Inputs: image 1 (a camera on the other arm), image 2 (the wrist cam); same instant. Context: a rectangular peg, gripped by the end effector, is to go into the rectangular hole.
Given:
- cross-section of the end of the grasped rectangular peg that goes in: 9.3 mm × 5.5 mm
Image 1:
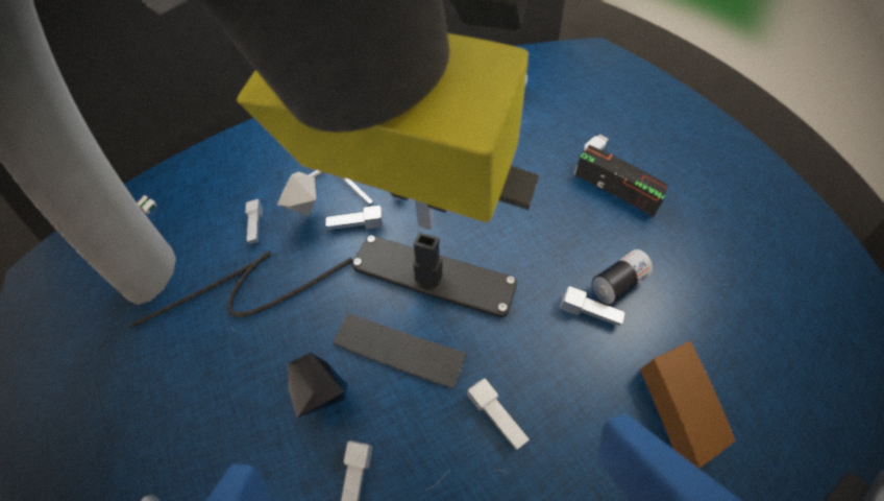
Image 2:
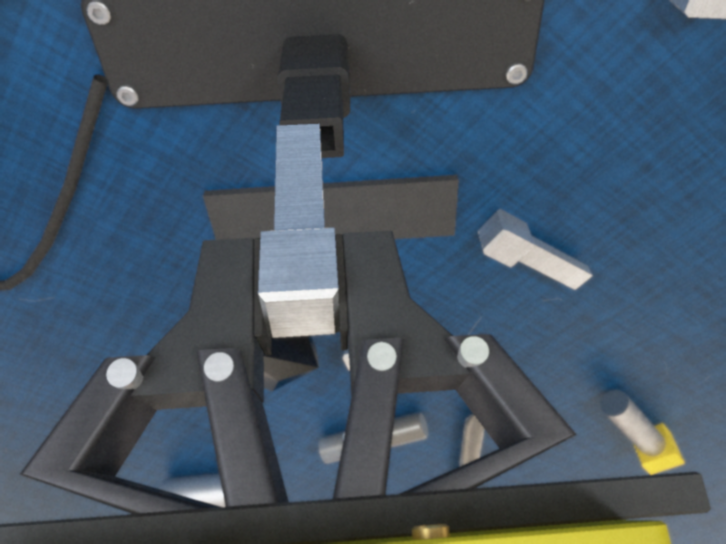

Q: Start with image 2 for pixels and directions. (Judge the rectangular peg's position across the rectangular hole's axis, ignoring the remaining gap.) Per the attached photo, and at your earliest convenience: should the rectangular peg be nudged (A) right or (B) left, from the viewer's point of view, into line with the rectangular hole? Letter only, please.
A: A
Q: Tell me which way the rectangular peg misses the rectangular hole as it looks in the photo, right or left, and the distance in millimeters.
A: Left, 3 millimeters
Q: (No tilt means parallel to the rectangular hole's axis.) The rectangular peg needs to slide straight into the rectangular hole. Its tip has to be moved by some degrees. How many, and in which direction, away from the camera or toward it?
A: 7.4 degrees, away from the camera.
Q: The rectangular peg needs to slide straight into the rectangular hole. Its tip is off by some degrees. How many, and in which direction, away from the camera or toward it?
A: 7.4 degrees, toward the camera.
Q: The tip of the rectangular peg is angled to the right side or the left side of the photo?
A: It is angled to the left side.
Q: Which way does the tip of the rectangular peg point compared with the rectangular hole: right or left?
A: Left
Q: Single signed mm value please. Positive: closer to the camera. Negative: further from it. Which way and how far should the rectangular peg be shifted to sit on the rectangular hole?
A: -6
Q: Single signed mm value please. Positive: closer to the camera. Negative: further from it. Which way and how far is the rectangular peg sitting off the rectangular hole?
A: 6
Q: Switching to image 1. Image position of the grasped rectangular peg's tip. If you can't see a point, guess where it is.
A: (426, 225)
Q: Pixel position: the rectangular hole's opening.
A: (426, 240)
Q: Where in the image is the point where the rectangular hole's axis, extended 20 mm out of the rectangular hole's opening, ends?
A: (424, 220)
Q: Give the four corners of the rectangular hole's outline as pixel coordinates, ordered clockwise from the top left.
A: (420, 234), (435, 239), (431, 246), (416, 242)
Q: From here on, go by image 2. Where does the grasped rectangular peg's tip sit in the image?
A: (299, 134)
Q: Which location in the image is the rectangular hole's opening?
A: (312, 139)
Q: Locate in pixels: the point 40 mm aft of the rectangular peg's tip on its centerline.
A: (300, 273)
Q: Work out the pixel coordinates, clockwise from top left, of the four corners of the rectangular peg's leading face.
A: (276, 125), (319, 123), (320, 143), (279, 144)
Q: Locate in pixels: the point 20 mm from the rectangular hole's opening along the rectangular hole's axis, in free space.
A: (309, 187)
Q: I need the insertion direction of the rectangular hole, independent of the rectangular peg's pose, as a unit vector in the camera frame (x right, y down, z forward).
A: [-0.03, -0.69, 0.72]
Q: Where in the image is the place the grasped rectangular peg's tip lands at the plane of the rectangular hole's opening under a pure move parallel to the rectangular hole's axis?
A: (300, 116)
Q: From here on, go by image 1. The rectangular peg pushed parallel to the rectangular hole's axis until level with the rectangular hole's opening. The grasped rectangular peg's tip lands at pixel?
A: (426, 233)
